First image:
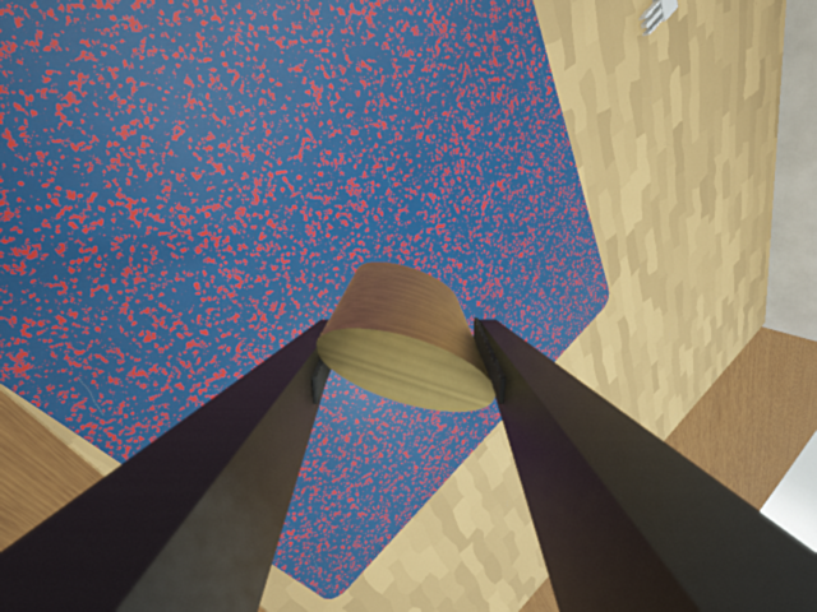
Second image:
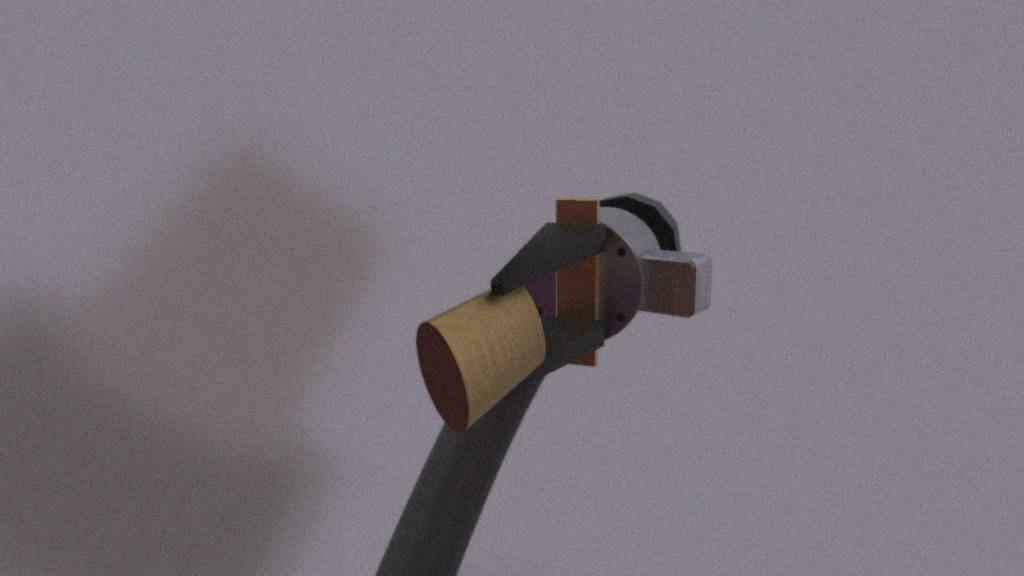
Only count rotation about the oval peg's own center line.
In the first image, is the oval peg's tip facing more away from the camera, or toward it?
Away
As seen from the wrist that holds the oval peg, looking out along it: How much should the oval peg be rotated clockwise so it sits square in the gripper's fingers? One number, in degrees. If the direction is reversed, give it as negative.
-19
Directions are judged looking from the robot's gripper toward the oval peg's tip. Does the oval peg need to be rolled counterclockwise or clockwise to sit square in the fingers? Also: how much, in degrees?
Counterclockwise, 19°
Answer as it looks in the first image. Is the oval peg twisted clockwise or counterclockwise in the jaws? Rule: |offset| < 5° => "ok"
Clockwise
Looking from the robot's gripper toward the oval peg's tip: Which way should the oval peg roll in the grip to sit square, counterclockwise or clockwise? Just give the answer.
Counterclockwise
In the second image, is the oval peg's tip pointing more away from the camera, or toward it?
Toward
